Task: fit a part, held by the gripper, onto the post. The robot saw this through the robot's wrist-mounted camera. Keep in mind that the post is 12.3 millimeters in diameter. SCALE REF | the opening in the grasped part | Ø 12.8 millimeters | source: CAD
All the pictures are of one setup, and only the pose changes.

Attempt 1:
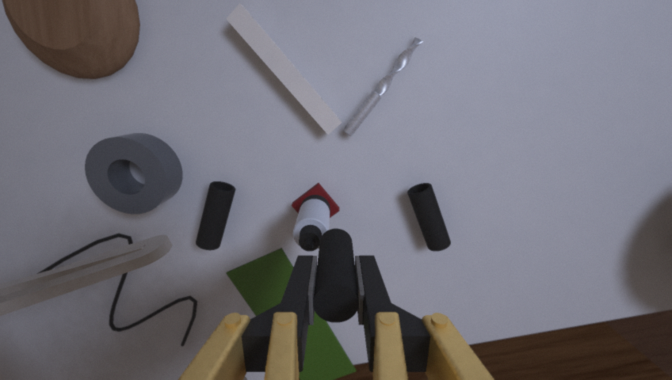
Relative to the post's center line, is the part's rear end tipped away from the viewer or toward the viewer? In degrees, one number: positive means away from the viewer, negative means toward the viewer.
0

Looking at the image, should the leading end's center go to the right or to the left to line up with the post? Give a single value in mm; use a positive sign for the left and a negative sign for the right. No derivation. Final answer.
+13.5
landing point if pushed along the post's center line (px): (335, 242)

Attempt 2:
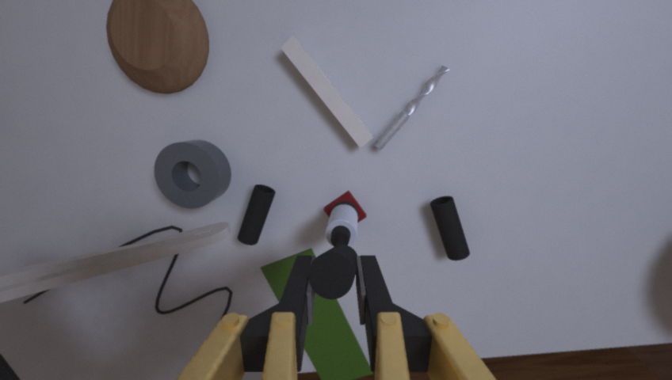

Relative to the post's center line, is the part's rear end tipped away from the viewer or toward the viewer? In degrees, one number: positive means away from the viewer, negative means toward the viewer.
-22

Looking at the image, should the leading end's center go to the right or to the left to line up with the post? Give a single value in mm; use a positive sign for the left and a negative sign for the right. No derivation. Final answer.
+3.2
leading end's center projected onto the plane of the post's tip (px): (345, 243)

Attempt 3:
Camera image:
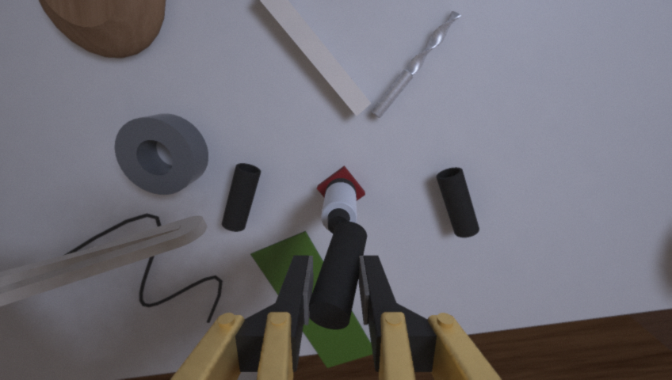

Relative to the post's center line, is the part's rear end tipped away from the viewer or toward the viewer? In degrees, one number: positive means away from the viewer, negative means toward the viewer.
+13

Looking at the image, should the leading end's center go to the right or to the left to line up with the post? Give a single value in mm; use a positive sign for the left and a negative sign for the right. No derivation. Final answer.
+6.3
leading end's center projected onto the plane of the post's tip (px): (350, 231)

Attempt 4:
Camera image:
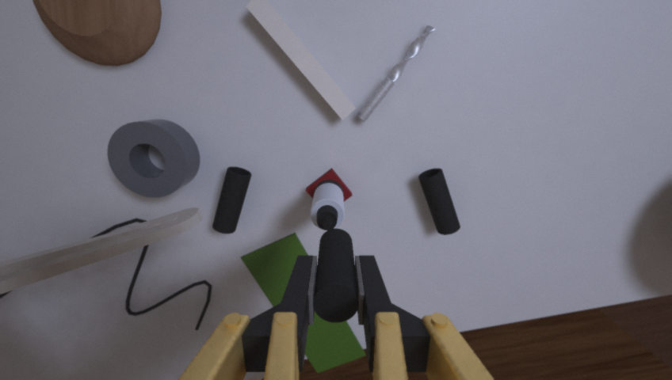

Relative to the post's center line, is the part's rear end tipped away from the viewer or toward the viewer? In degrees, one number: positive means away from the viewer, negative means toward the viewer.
0

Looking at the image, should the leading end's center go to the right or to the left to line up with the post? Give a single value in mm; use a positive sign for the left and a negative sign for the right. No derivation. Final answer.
+5.1
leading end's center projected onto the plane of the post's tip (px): (335, 234)

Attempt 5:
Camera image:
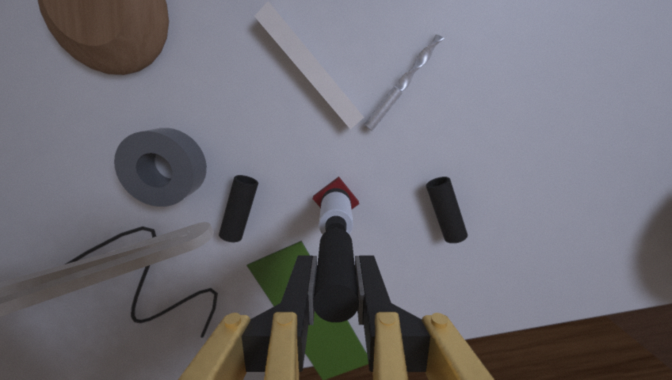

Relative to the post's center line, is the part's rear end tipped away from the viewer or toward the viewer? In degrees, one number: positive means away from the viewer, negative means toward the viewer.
0

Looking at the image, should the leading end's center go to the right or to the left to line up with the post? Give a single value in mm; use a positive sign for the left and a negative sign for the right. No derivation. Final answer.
0.0
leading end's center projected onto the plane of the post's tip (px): (335, 237)

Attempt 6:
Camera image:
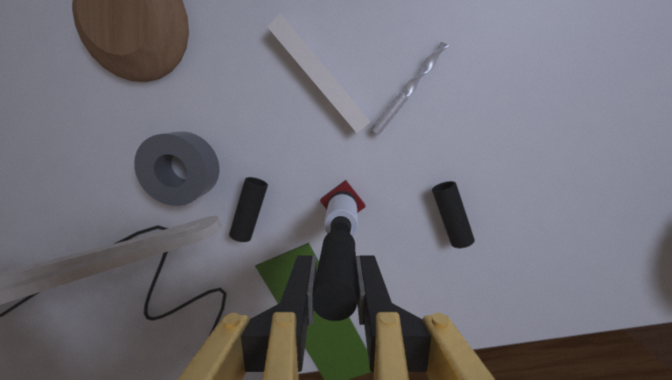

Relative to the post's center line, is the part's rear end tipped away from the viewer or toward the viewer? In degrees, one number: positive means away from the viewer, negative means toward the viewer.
0

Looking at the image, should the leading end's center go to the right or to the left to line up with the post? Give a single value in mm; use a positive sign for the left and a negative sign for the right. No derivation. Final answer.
-0.1
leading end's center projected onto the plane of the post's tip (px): (339, 236)

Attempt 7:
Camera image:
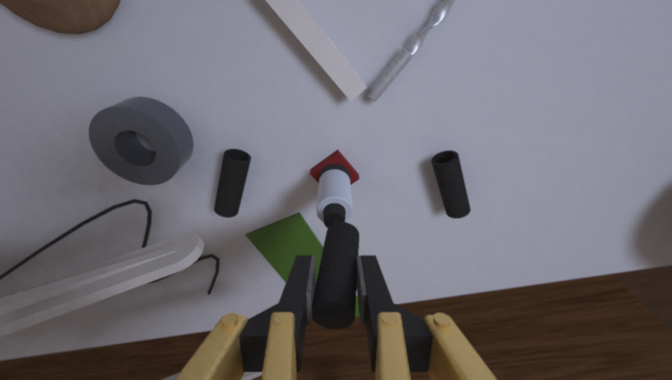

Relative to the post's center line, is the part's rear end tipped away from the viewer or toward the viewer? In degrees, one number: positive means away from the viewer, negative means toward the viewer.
0

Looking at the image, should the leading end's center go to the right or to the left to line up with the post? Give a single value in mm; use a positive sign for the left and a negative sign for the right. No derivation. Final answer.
+4.2
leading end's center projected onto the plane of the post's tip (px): (342, 230)

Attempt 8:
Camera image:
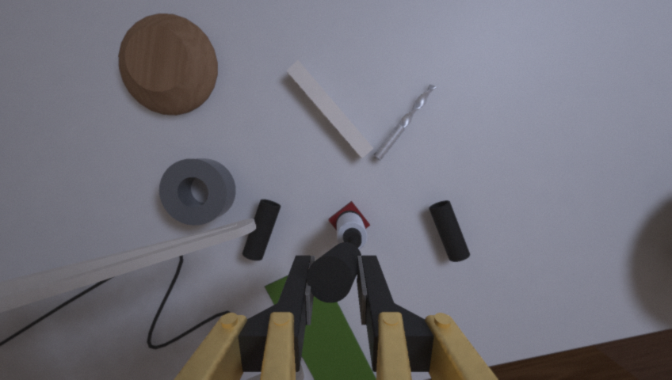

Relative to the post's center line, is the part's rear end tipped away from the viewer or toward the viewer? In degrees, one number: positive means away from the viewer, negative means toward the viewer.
-12

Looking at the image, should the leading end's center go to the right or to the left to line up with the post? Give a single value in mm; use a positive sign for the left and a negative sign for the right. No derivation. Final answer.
-5.3
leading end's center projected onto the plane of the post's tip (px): (344, 242)
